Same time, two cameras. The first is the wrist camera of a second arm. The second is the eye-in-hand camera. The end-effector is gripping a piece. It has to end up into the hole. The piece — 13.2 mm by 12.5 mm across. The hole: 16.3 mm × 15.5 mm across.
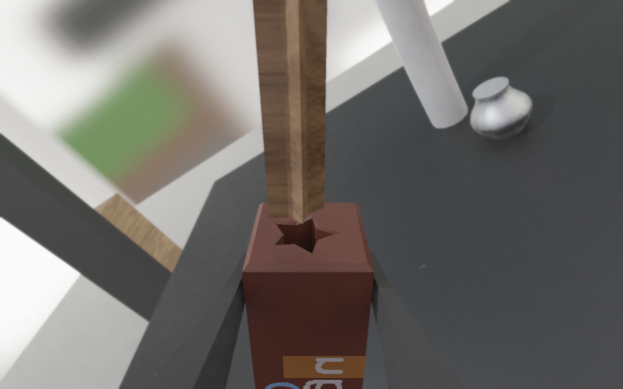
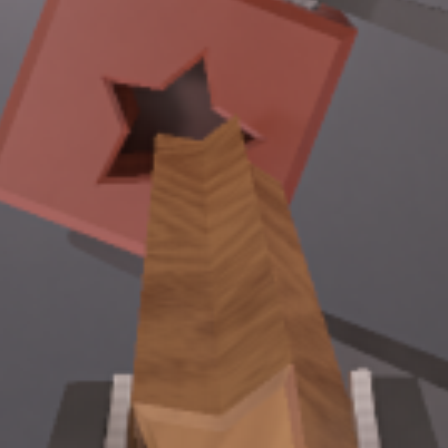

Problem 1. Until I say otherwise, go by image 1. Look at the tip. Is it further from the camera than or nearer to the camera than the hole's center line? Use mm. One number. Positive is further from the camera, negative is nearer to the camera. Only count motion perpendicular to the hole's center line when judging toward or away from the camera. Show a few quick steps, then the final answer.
Tip at (294, 209), hole at (301, 232)
Gap along the axis ≈ 9.7 mm
Pushed straight in, it lands at (295, 243)
Its miss has a component of 10.8 px nearer to the camera
Scale that way ≈ 2.24 px/mm
Offset = 10.8 / 2.24 = 4.8 mm
Answer: -4.8
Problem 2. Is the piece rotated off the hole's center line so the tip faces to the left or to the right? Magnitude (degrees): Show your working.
Tip at (294, 209)
30 mm back along its center line: (290, 79)
If it were straight, that would be at (291, 78)
The difference has a component of 1.0 px to the left
At about 5.11 px/mm, that's 1.0 / 5.11 = 0.2 mm
Its back end leans asin(0.2 / 30) = 0° that way
Answer: 0°
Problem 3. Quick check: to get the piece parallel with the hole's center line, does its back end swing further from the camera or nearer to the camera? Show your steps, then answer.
If it were straight, the piece would be seen about 60° from end-on
It's seen about 57° from end-on
Its back end leans 60 - 57 = 3° nearer to the camera, so its tip points further from the camera
Answer: Further
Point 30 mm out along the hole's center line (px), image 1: (300, 119)
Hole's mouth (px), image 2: (173, 134)
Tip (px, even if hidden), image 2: (210, 177)
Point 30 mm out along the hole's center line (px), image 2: (158, 176)
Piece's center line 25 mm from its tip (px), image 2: (215, 226)
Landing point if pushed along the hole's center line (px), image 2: (212, 163)
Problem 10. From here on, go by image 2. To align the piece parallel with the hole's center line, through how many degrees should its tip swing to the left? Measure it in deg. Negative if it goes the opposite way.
-2
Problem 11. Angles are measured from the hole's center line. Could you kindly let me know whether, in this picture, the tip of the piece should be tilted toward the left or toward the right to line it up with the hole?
The tip should be tilted toward the right.
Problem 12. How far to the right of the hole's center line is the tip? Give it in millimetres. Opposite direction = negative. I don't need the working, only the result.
4.0
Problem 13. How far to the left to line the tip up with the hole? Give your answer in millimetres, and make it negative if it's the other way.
4.0
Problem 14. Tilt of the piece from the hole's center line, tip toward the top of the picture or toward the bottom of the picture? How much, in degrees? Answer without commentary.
1° up
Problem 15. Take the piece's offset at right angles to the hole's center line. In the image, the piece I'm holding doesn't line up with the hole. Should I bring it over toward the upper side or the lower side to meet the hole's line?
upper
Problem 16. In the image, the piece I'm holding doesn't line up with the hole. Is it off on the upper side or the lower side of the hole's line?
lower
